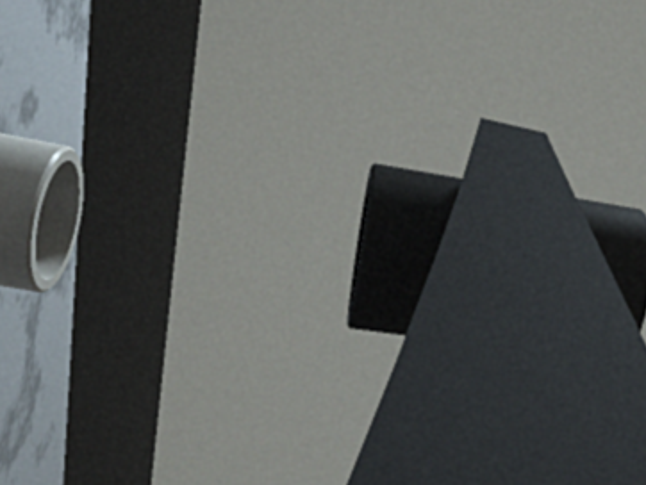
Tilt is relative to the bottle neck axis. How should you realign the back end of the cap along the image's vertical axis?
Tilt it down
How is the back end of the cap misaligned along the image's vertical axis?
Tilted up
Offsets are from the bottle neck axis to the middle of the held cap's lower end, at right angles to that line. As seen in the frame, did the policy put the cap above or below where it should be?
Above
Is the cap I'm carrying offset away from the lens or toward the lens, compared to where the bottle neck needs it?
It's offset away from the lens.
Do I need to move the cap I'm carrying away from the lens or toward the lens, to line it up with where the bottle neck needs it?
I need to move it toward the lens.
